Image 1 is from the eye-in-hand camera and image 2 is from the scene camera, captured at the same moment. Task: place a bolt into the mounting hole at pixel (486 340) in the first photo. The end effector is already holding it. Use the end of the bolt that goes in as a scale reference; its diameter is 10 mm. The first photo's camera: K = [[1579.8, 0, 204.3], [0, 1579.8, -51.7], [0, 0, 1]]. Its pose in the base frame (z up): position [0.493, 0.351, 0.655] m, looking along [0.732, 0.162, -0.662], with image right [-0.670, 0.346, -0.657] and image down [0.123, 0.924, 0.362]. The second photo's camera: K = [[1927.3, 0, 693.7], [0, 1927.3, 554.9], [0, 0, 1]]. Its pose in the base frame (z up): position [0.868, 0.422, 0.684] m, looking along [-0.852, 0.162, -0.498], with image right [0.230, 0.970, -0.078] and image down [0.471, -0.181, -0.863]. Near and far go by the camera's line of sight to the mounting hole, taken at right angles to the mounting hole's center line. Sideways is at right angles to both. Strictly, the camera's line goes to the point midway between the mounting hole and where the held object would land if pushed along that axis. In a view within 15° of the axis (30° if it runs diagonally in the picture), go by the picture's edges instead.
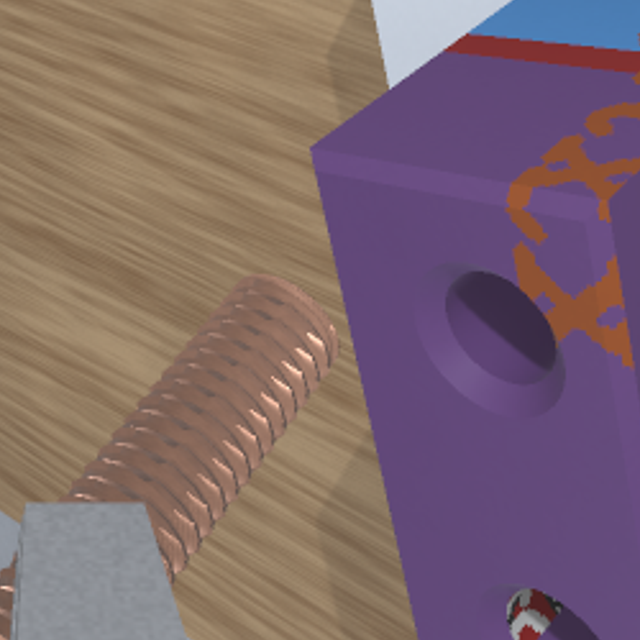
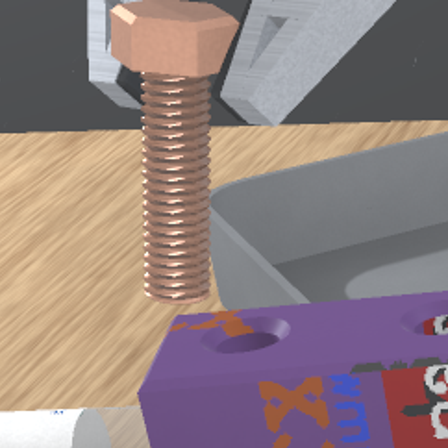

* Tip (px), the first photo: (288, 318)
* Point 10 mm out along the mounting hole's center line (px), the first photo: (416, 409)
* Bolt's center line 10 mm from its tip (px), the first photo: (218, 409)
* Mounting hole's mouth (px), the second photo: (245, 334)
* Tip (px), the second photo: (177, 294)
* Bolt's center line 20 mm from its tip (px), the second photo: (176, 164)
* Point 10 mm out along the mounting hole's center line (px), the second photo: (233, 275)
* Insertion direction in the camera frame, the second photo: [0.08, 0.86, 0.50]
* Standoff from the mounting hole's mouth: 12 mm
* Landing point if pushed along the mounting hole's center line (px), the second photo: (193, 363)
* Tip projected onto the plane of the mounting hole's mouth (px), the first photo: (374, 247)
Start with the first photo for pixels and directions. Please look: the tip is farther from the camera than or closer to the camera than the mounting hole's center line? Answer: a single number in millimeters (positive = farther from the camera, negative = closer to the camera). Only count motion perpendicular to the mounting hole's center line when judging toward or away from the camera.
3
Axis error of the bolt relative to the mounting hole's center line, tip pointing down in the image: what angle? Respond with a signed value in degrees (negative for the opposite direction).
-10
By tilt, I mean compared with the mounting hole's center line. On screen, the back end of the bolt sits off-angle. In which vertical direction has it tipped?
Down
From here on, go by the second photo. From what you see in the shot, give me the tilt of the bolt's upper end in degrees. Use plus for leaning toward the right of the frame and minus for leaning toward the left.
11°
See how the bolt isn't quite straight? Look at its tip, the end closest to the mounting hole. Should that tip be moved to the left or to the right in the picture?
Right
